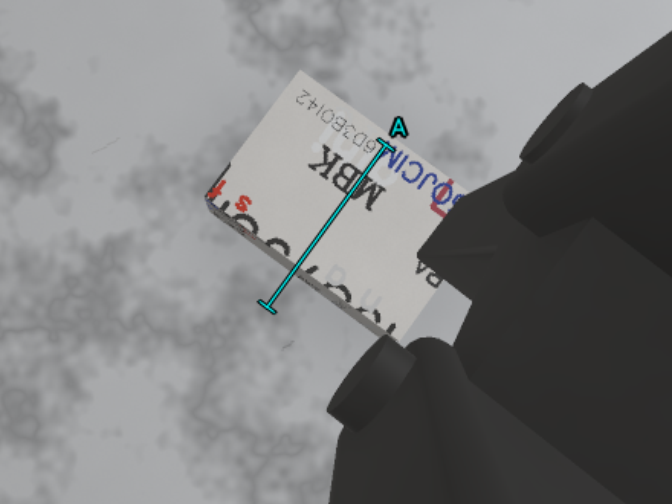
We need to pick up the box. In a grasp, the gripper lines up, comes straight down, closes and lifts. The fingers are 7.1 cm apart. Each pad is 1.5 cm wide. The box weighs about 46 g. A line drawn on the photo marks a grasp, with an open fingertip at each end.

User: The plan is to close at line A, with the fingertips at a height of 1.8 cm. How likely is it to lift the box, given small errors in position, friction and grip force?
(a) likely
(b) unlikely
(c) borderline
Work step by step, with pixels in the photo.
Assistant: Open fingertips: (267, 307) and (386, 145)
Way in: clear.
The fingers overlap it by 2.8 cm from their tips.
Width at the pads: 5.1 cm
Once gripped, the pads press on it head-on.
Weight: about 46 g
Center of mass: (341, 210), 0.2 cm horizontally from the middle of where it's gripped
The pads can hold that.
Answer: a
